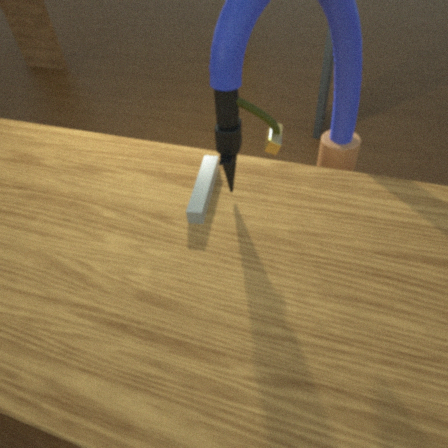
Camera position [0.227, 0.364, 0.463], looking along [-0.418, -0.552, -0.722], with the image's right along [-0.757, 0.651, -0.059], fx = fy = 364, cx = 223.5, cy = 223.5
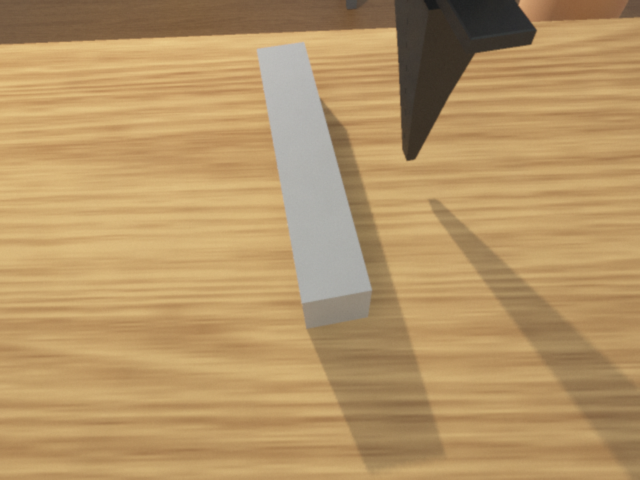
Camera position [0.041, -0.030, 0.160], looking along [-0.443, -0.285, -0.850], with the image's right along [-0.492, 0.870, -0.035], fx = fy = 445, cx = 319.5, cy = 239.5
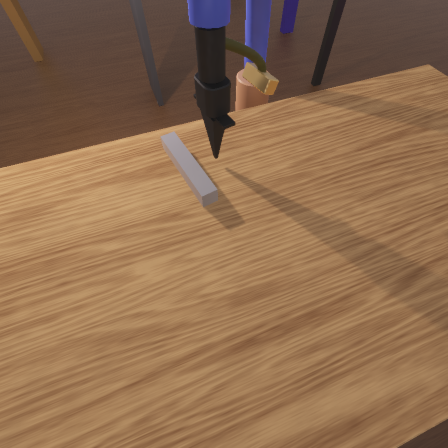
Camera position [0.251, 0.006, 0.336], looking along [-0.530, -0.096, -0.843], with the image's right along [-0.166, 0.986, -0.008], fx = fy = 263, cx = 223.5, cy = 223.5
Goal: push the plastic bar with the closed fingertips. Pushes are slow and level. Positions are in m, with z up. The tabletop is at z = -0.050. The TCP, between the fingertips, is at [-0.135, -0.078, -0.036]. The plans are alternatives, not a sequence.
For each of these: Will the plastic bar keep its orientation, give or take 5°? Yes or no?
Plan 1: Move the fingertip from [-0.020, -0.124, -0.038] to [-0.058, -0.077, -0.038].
No
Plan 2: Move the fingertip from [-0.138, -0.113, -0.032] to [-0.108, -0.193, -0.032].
No
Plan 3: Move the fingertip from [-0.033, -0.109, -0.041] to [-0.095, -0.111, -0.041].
No
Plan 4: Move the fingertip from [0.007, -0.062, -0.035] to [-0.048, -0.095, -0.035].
Yes
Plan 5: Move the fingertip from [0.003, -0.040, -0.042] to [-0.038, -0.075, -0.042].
Yes
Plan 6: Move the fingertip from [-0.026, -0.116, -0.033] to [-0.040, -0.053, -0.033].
No
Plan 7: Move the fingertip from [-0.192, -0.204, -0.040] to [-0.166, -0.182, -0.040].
Yes
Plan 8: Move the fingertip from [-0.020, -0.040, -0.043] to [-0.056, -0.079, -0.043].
Yes
